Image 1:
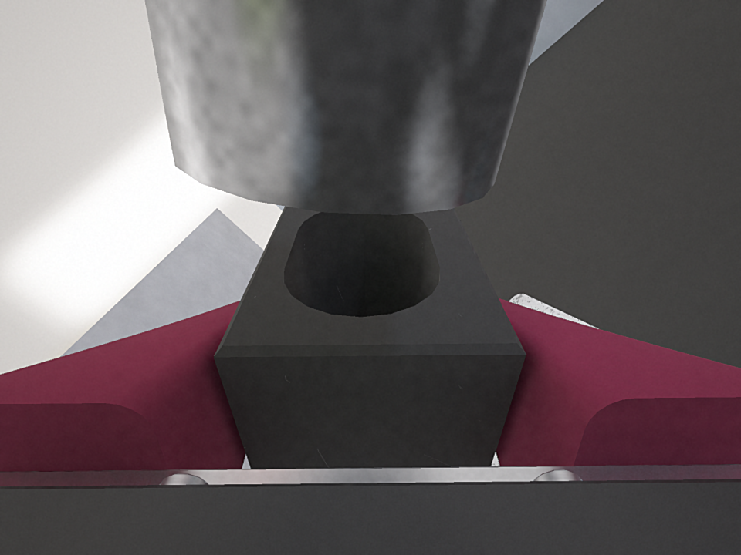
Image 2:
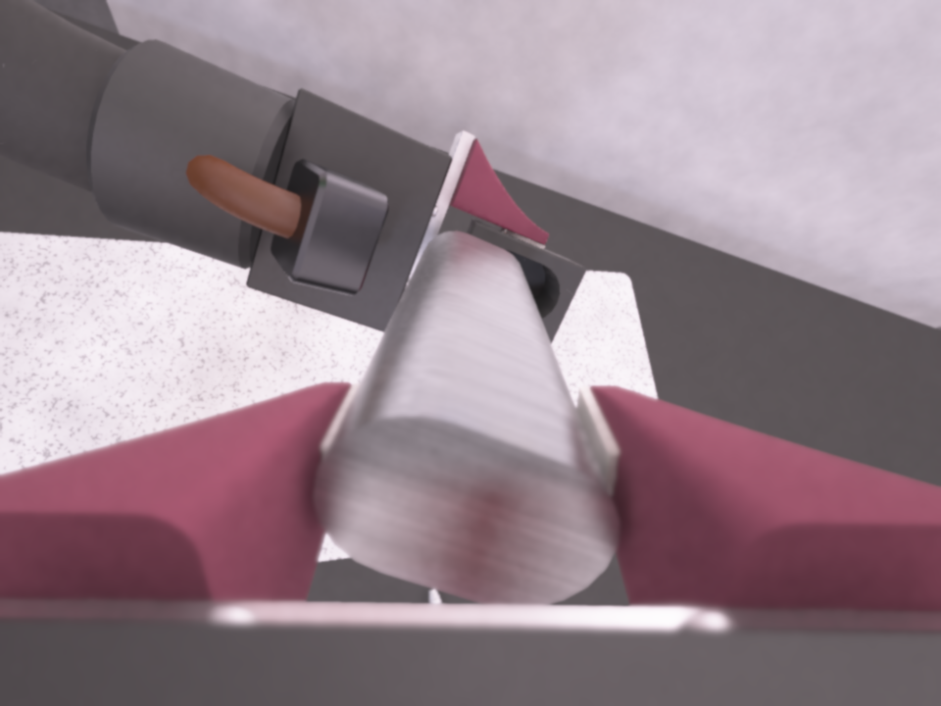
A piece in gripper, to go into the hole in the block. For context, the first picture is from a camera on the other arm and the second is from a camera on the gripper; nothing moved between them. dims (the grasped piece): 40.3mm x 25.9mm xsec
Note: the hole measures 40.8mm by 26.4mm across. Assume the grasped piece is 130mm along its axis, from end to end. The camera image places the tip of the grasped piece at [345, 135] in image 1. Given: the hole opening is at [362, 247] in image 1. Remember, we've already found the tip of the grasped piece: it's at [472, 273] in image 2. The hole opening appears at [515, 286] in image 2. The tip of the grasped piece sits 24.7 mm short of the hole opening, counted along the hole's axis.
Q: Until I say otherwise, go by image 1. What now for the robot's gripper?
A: Tilt the piece's back end 6.2° to the left, pivoting on its tip. Move the piece 1.8 mm to the right and 21.2 mm further from the camera. Then slide it straight in.
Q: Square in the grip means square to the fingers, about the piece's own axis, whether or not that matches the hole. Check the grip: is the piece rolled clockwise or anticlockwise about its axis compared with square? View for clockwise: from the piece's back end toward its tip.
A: Clockwise
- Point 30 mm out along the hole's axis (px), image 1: [359, 61]
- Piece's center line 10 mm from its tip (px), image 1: [353, 17]
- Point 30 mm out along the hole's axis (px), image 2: [523, 299]
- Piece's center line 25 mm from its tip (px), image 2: [472, 291]
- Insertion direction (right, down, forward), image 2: [-0.02, -0.30, 0.95]
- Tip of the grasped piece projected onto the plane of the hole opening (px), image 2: [471, 265]
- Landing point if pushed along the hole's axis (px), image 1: [353, 321]
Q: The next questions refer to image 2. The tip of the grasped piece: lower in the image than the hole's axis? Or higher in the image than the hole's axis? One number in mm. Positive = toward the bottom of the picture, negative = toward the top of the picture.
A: -9.1
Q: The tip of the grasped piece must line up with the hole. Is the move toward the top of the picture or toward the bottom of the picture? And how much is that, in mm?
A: 9.1 mm down
